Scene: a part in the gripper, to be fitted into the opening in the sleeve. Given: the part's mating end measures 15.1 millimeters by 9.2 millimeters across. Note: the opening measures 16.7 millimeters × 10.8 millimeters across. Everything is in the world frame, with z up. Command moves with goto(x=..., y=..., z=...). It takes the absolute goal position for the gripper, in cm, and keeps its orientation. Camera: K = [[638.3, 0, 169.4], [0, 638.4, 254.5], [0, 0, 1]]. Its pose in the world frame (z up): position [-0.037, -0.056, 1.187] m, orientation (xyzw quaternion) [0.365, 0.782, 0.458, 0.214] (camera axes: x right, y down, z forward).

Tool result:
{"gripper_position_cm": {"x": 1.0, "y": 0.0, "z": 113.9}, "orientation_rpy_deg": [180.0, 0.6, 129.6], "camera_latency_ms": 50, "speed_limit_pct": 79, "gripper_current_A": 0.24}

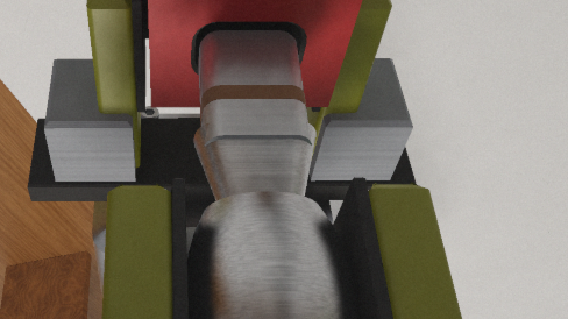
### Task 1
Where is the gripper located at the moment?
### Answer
{"x": 1.0, "y": 0.0, "z": 113.9}
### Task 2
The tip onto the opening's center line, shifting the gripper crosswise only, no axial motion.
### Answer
goto(x=1.0, y=0.0, z=113.9)
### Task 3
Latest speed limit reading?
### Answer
79%
